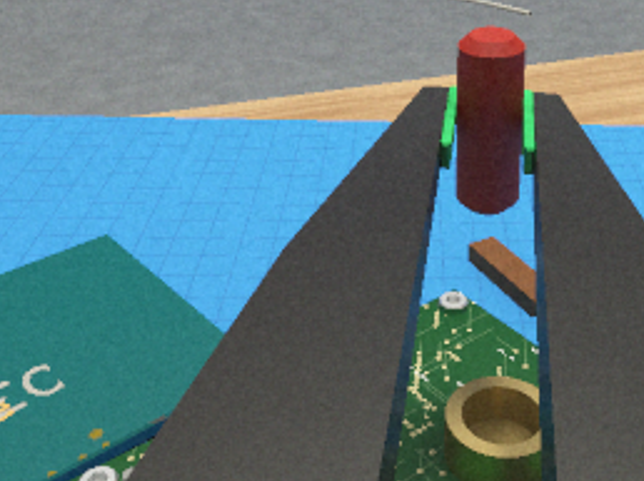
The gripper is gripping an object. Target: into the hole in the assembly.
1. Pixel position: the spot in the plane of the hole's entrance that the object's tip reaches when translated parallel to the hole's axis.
(478, 354)
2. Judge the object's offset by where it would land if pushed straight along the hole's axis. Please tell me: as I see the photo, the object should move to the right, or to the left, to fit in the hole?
To the right
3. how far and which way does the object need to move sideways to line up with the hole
5.4 mm right
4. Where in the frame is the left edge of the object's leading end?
(466, 202)
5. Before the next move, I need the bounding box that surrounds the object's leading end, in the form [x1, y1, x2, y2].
[466, 193, 508, 215]
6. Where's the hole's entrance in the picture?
(501, 414)
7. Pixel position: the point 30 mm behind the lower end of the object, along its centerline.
(491, 58)
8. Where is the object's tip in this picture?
(487, 203)
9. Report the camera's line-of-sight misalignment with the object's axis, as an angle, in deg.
59°
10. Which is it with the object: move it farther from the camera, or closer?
Move it closer to the camera, 16.8 mm.
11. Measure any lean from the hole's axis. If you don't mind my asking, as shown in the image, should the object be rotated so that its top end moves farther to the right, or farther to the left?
Its top end should move 2° farther to the right.
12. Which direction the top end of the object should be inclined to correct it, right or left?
It should be inclined to the right.
